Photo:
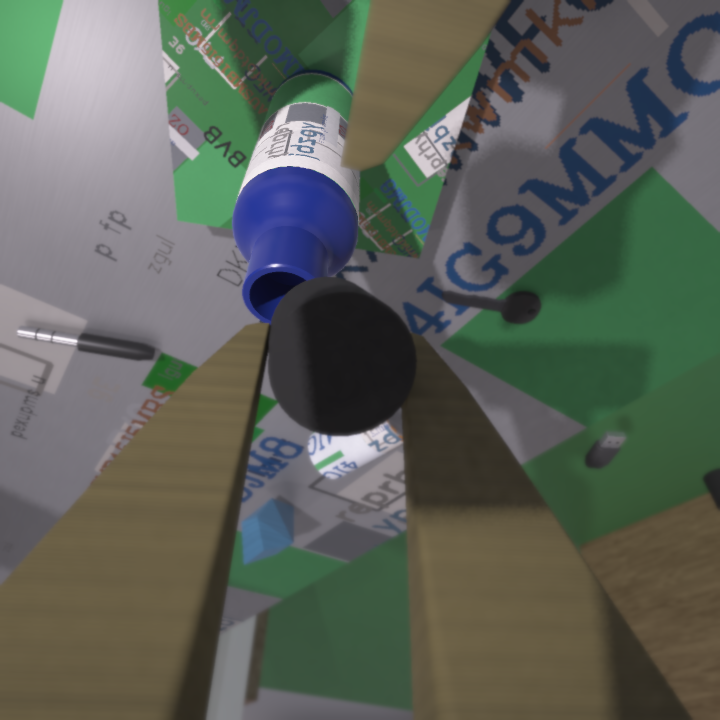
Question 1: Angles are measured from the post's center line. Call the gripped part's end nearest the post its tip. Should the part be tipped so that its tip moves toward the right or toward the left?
Its tip should move toward the right.

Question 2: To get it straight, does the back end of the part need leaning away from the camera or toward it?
Away from the camera

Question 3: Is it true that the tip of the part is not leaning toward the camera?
Yes

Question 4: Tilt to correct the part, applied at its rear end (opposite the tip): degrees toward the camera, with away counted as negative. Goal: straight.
-33.4°

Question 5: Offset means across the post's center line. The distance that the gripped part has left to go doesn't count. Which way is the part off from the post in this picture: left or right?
right

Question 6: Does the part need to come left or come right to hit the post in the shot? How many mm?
Left, 9 mm

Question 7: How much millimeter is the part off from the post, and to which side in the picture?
9 mm to the right

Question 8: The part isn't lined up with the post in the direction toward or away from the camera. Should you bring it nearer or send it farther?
Farther
